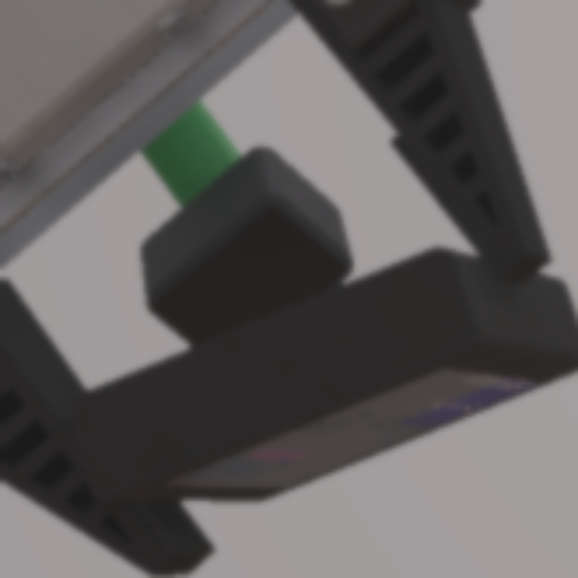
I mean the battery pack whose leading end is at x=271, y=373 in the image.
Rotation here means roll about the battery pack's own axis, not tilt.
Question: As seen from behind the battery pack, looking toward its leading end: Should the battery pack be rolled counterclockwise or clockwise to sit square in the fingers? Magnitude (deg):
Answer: 19 deg clockwise

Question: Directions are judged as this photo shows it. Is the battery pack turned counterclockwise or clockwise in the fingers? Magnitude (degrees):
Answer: 19 deg clockwise

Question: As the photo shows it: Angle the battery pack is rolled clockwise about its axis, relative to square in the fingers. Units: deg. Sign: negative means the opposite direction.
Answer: 19
